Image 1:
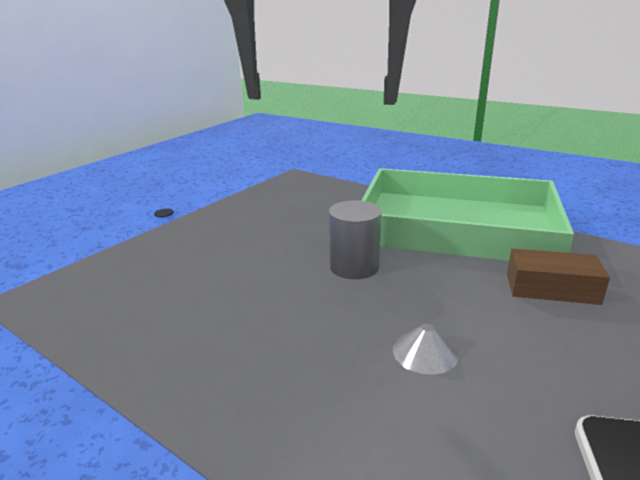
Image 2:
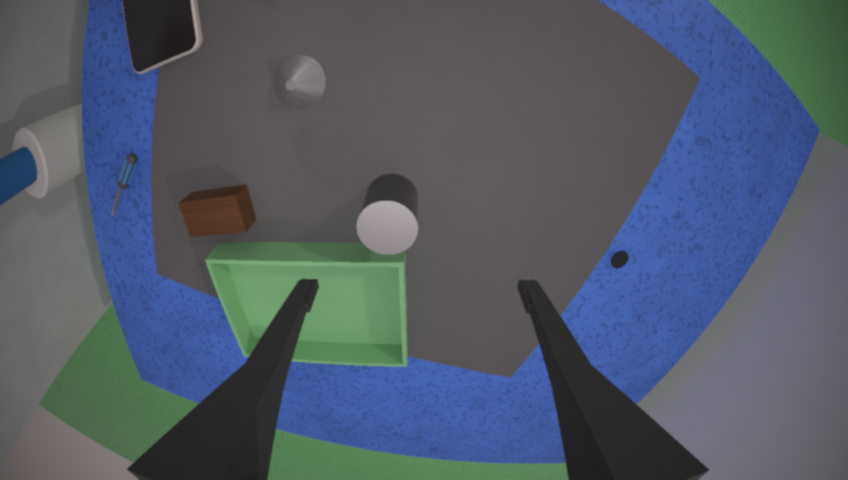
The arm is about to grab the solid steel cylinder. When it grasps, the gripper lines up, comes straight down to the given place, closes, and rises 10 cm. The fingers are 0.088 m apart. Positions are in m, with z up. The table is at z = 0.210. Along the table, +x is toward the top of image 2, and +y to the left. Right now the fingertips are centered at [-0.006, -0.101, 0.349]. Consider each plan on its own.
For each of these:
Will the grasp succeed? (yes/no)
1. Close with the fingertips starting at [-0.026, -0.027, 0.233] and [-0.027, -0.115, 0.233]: yes
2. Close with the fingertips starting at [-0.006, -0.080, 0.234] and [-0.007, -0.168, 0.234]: no
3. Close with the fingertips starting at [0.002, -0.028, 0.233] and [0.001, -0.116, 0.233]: no
